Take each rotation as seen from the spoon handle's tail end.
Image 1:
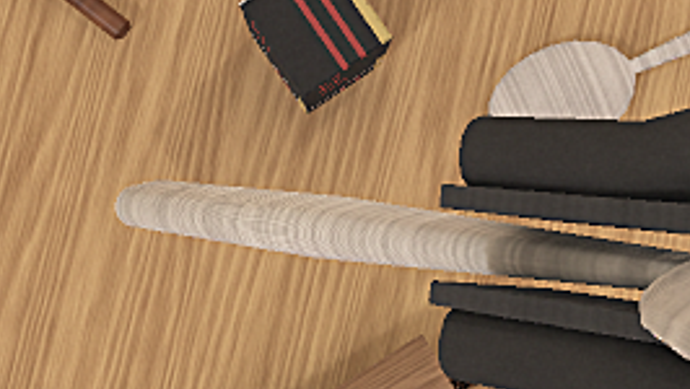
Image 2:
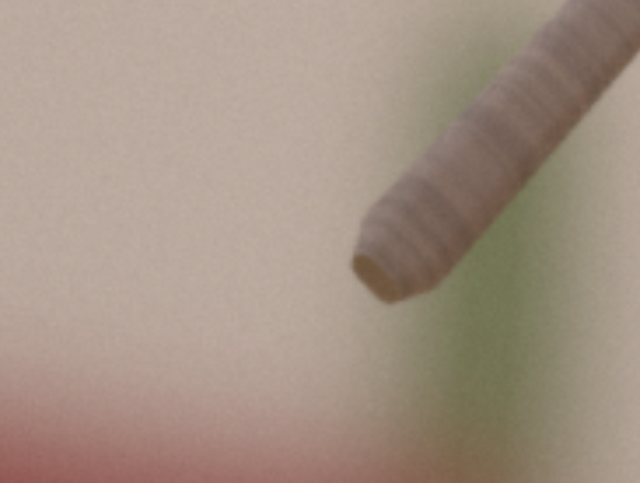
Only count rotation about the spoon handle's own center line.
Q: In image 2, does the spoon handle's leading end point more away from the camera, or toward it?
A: toward

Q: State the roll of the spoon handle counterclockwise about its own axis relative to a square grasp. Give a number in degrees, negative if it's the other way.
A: 18
